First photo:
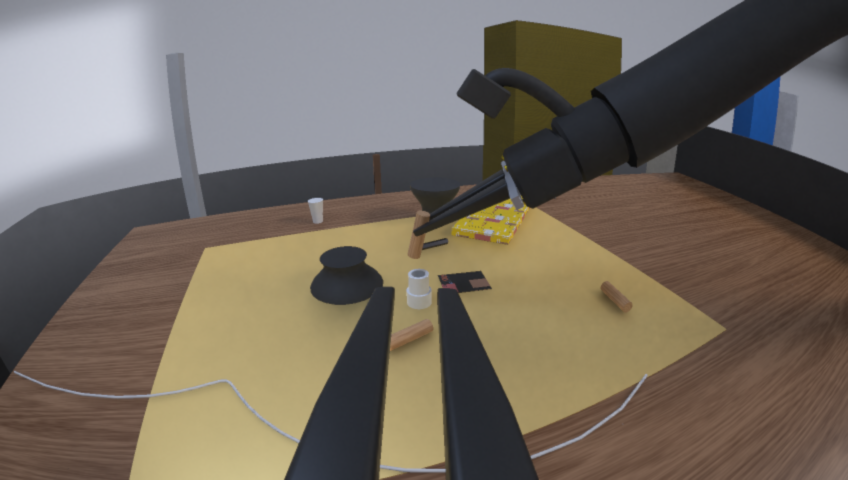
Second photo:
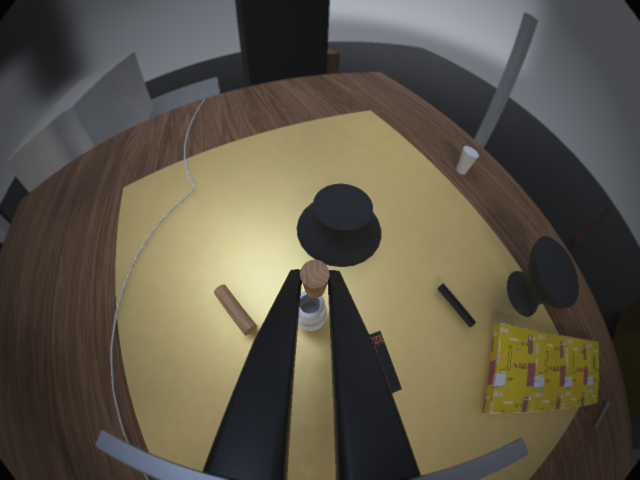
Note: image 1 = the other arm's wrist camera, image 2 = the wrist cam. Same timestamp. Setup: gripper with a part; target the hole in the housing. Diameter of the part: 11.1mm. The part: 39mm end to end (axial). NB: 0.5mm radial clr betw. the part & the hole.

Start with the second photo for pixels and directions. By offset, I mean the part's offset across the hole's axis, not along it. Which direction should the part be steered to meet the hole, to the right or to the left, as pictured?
It should be steered to the left.
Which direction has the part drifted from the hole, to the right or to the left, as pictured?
It has drifted to the right.
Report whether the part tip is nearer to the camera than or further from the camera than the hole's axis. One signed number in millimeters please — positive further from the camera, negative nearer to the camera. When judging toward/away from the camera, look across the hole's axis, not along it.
+4.0
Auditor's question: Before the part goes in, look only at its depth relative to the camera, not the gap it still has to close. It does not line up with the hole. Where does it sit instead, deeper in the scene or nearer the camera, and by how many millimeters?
Deeper in the scene, 4.0 mm
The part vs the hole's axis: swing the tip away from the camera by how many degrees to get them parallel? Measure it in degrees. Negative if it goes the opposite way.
-13
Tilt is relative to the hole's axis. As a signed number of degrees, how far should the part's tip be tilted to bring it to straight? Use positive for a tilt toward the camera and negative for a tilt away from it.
+13°
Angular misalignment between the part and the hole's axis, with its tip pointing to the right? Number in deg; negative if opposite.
+1
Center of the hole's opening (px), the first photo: (418, 273)
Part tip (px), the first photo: (413, 255)
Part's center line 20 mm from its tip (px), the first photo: (418, 234)
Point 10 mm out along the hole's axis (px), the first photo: (418, 263)
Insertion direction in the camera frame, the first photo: [0.02, 0.91, 0.41]
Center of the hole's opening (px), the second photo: (309, 303)
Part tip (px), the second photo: (315, 287)
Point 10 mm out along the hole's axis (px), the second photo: (309, 298)
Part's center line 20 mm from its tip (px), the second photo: (314, 281)
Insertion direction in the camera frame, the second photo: [-0.03, 0.54, 0.84]
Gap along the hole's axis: 15.6 mm
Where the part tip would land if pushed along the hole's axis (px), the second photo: (314, 297)
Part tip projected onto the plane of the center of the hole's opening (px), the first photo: (414, 271)
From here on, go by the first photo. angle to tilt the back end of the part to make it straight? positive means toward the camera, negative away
-3°
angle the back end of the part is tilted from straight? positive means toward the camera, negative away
+3°
